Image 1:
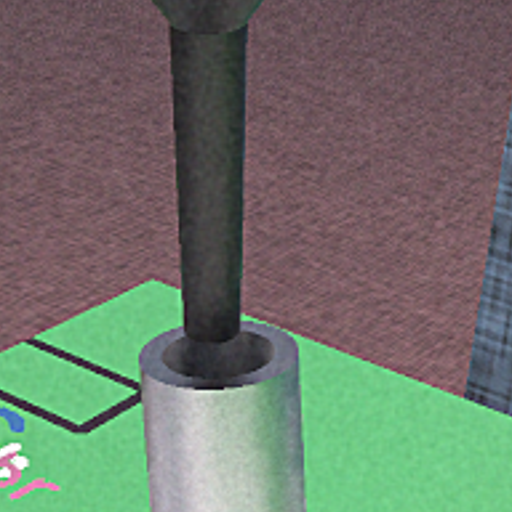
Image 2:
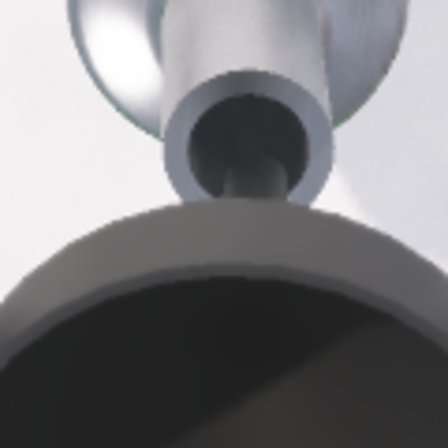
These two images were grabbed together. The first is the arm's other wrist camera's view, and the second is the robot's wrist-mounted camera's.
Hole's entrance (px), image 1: (218, 353)
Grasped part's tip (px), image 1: (212, 327)
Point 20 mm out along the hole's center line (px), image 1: (206, 158)
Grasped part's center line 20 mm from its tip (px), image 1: (209, 146)
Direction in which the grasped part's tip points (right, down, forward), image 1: [0.00, 0.91, 0.42]
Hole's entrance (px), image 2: (248, 152)
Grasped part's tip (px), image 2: (256, 183)
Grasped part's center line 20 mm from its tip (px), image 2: (252, 270)
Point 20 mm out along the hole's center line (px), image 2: (256, 270)
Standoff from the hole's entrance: 1.7 mm
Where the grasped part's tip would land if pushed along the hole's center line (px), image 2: (255, 173)
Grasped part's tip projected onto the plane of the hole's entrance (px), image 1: (213, 344)
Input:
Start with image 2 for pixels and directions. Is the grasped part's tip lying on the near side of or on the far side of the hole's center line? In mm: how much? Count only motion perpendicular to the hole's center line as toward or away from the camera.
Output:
2.1 mm to the far side
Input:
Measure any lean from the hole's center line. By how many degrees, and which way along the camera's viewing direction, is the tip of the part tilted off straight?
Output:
8.7° away from the camera
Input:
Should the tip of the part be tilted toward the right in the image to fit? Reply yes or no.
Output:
no
